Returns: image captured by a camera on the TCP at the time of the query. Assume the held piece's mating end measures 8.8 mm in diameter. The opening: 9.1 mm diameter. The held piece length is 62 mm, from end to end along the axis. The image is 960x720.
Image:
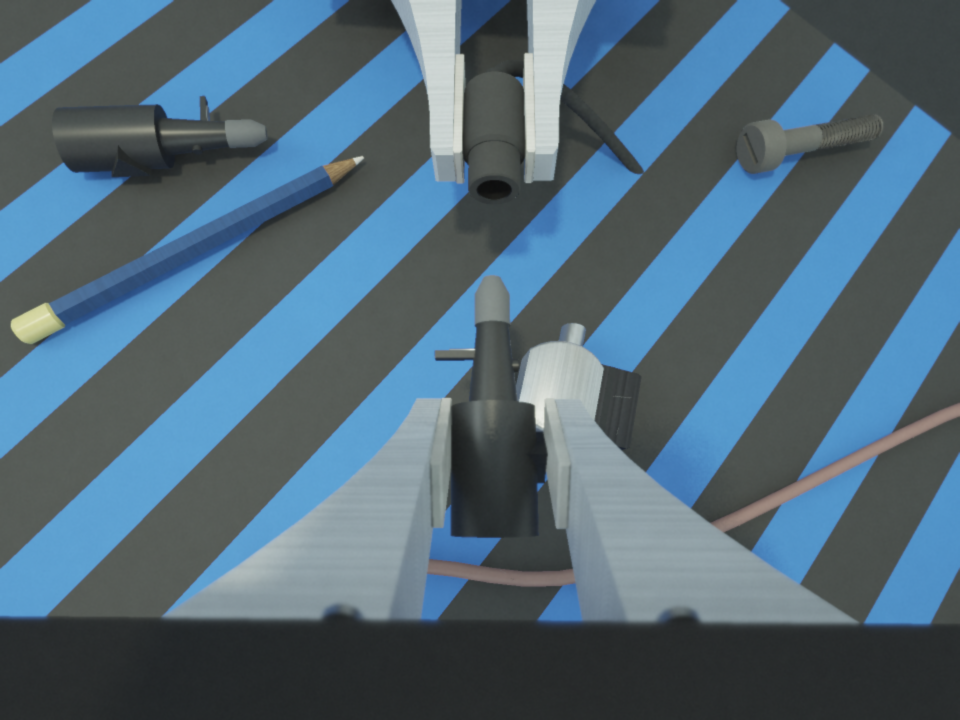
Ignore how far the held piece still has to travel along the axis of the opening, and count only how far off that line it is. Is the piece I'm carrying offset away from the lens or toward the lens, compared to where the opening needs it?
It's offset toward the lens.
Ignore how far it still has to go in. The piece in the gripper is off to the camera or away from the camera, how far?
To the camera, 2.2 mm.
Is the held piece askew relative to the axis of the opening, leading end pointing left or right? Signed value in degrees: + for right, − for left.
-1
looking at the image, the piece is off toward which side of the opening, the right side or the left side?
the left side
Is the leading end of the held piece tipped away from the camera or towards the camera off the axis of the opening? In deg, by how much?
6° towards
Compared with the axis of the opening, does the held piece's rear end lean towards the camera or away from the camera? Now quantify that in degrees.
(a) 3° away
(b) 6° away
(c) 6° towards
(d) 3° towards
b
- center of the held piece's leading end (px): (491, 278)
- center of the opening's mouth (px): (494, 190)
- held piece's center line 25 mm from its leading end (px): (492, 375)
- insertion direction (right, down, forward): [0.01, -0.94, 0.33]
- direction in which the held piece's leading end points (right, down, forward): [-0.01, -0.97, 0.22]
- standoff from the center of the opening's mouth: 27.3 mm
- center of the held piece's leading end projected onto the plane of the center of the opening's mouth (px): (491, 185)
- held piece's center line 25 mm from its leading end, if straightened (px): (491, 373)
